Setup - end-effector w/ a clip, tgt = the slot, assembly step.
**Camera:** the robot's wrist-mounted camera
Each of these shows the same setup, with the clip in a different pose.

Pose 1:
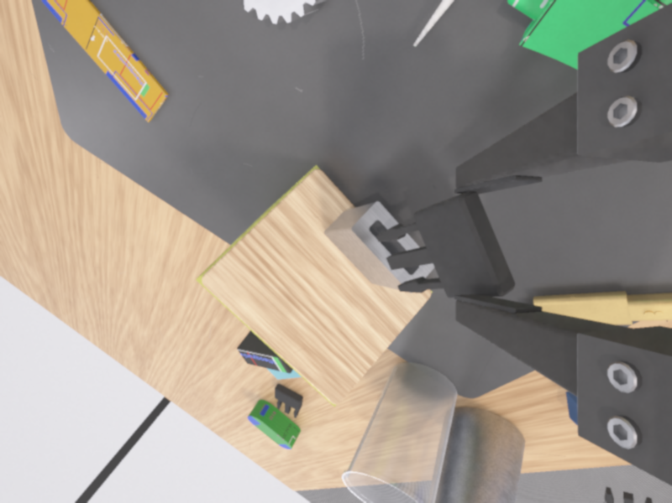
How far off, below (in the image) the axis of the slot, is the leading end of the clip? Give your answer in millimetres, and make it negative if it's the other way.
5.4
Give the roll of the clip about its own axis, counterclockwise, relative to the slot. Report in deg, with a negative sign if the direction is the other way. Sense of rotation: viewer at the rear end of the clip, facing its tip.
-22
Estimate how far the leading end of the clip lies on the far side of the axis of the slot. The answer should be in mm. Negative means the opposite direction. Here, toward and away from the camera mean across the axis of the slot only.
-4.7
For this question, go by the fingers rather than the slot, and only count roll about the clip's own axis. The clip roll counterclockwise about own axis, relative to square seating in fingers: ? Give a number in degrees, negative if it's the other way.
22
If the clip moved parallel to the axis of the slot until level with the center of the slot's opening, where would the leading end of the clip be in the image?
(383, 261)

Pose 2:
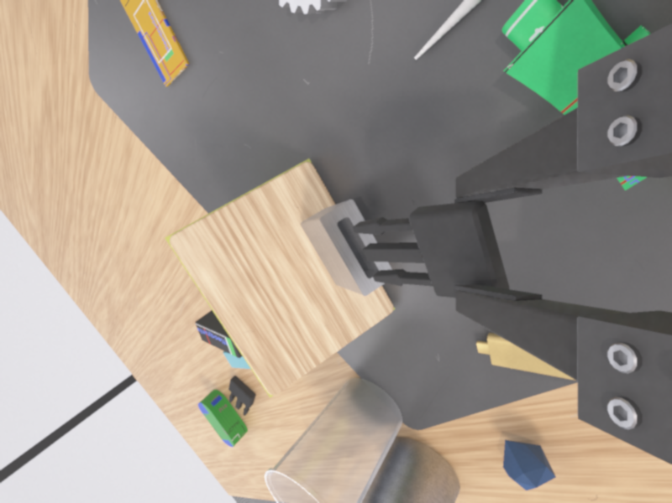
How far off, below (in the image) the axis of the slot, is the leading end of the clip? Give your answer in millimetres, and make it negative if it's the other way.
1.4
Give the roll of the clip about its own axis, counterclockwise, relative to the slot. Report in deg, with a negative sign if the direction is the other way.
-1
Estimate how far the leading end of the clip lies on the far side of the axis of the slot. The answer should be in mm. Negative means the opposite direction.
-2.3
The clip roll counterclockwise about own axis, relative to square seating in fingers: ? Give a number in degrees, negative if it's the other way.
30
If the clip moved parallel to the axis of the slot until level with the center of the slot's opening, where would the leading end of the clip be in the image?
(352, 251)

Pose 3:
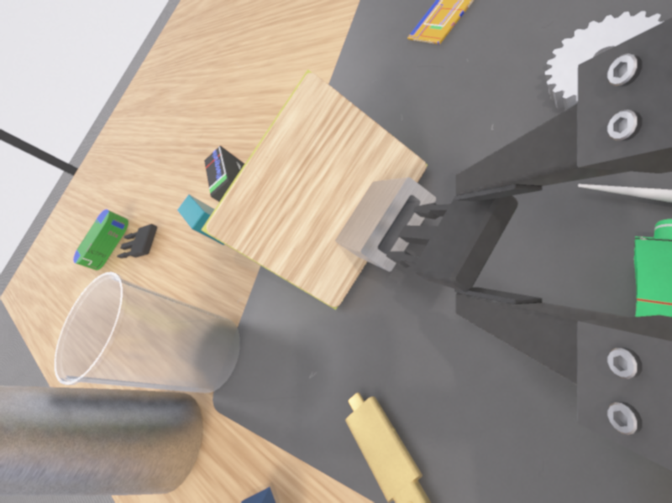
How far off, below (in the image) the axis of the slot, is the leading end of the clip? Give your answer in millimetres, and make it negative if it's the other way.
3.2
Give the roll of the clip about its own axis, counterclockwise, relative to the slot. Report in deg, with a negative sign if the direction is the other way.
0
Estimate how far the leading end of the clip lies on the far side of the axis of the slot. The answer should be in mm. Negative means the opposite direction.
-2.3
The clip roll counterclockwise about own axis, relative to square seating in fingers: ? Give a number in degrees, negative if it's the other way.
-32
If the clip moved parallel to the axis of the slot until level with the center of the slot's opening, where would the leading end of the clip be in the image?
(392, 231)

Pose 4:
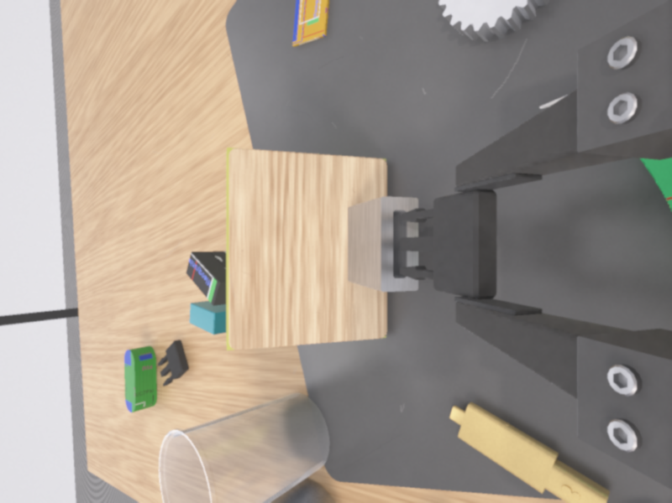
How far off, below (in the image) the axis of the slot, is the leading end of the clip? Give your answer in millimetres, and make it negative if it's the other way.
0.0
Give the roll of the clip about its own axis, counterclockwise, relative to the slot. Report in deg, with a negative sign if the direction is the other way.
0
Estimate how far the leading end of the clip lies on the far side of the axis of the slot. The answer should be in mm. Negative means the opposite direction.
0.0
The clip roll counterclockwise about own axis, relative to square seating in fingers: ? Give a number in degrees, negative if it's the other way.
0
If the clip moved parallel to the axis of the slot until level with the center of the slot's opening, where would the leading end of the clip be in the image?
(399, 244)

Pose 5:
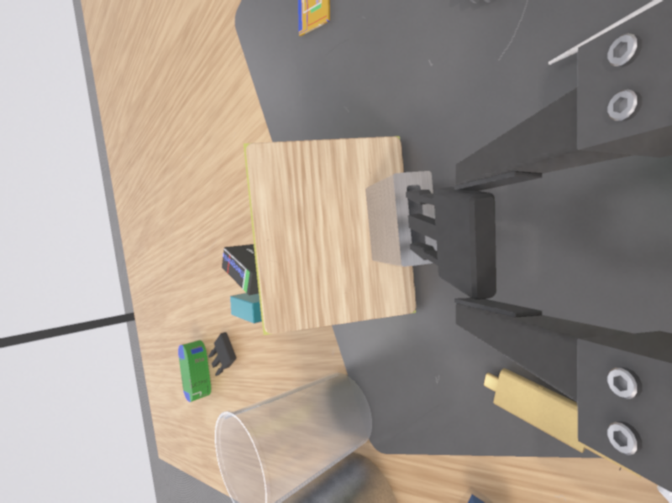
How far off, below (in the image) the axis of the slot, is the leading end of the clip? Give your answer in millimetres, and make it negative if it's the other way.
0.6
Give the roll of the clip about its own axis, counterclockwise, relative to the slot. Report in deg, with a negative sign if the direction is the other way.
4
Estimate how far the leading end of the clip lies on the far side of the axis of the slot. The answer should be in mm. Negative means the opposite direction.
-4.0
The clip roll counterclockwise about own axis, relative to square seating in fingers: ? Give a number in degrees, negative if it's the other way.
10
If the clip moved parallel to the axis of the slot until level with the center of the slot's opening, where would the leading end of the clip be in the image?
(407, 221)

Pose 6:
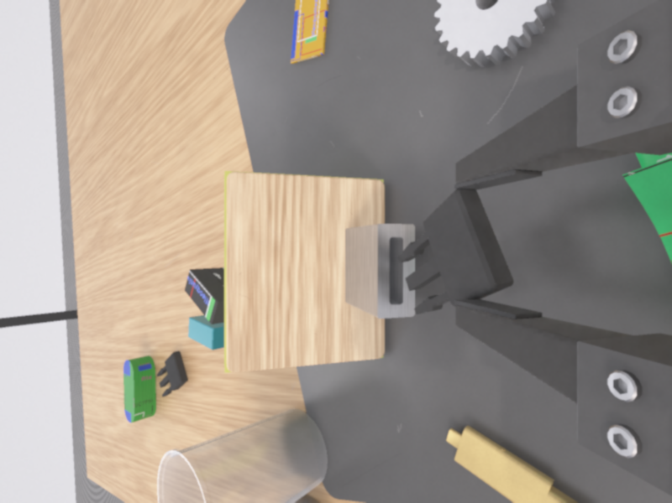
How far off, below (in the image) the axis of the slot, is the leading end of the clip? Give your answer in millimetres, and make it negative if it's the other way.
3.9
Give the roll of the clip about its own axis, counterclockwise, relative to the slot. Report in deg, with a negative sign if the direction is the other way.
8
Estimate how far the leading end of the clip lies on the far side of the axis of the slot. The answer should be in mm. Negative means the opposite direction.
3.0
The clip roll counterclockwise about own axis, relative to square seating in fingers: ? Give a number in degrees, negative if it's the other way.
9
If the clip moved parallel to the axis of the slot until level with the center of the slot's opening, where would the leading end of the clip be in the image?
(401, 281)

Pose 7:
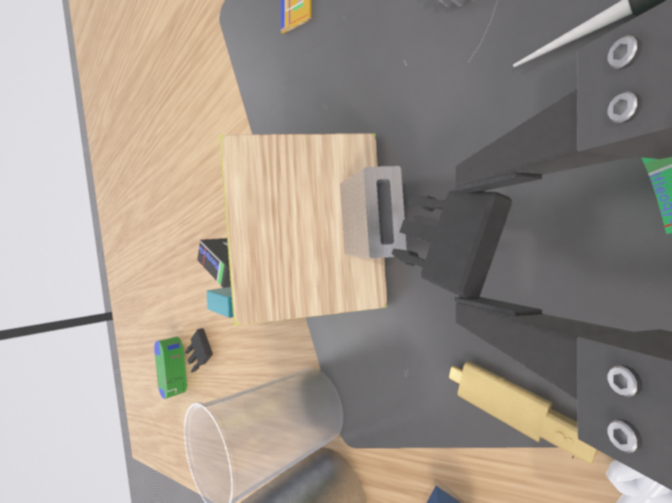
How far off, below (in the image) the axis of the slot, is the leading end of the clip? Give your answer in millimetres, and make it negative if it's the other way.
7.3
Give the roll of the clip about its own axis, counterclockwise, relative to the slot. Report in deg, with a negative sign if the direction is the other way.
-20
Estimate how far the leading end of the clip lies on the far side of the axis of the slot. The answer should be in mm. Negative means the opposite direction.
2.7
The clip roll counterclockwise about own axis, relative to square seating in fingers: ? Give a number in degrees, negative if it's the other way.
-16
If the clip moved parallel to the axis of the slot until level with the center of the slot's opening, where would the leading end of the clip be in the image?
(393, 228)

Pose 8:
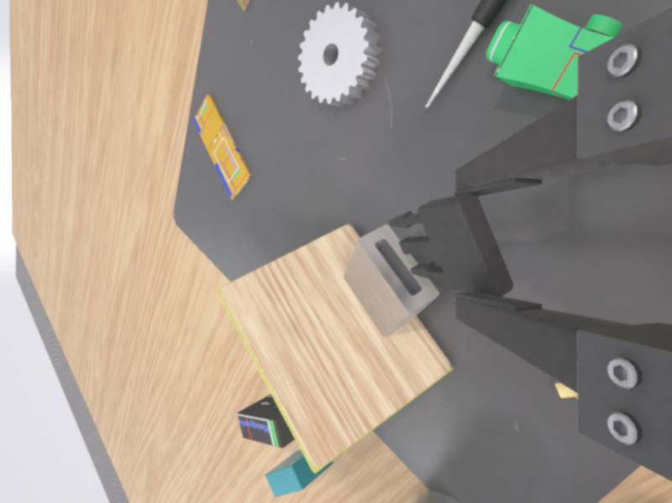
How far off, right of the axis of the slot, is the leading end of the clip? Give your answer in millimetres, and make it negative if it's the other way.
-0.8
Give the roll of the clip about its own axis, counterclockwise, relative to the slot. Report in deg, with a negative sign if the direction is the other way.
-1
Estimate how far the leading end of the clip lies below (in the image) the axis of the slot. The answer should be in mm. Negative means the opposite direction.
-2.8
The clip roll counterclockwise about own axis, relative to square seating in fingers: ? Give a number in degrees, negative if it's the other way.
26
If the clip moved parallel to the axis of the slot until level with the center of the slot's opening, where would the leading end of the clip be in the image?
(395, 260)
